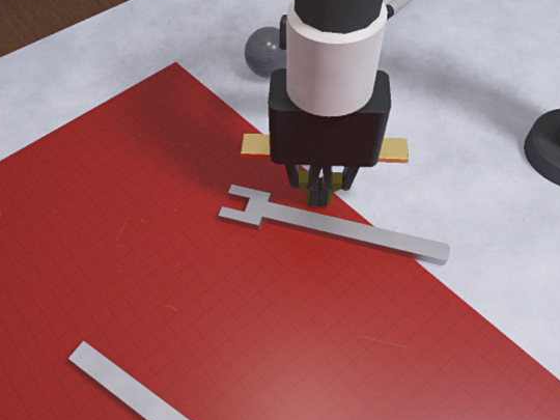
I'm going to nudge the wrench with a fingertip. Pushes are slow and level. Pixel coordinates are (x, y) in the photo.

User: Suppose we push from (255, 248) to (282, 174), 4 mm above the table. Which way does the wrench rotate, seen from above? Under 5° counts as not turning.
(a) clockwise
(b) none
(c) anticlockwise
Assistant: a
